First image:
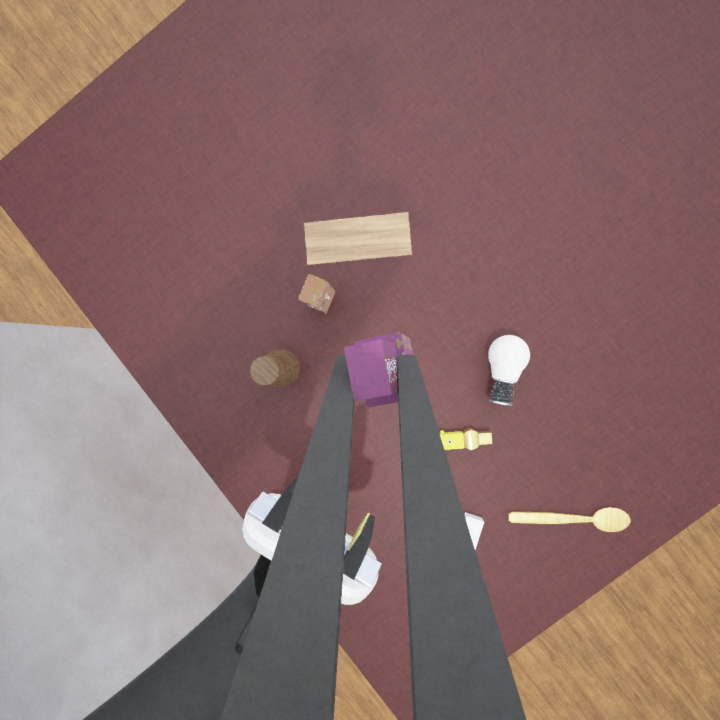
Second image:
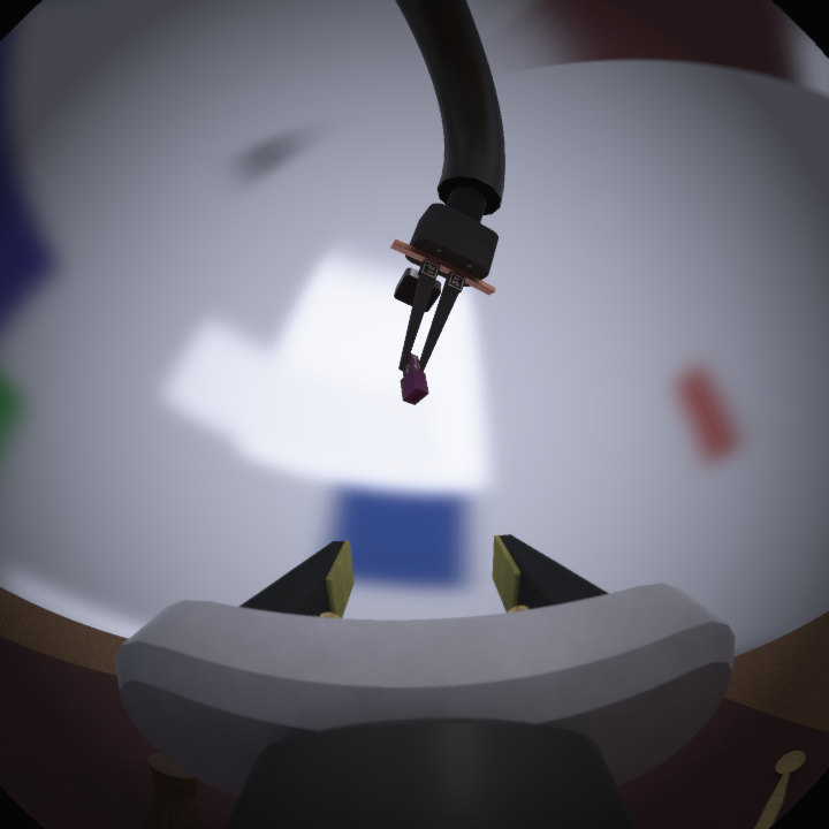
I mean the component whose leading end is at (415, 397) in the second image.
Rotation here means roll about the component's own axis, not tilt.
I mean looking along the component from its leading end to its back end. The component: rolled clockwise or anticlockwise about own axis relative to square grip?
clockwise

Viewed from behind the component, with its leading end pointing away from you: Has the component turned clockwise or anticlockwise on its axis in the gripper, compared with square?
anticlockwise
